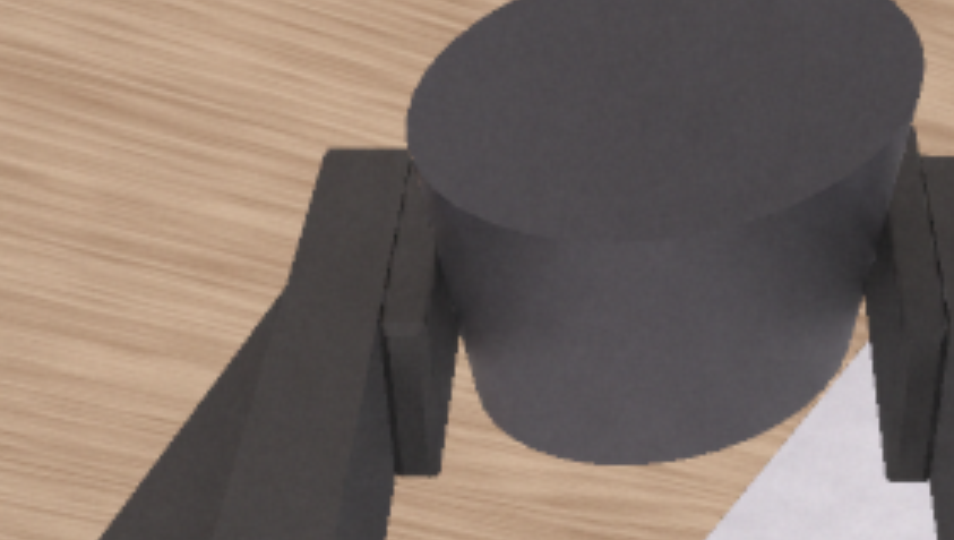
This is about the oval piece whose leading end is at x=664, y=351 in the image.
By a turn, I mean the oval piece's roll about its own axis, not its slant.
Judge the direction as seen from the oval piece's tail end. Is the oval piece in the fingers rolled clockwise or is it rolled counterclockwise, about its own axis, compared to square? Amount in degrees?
13 degrees counterclockwise
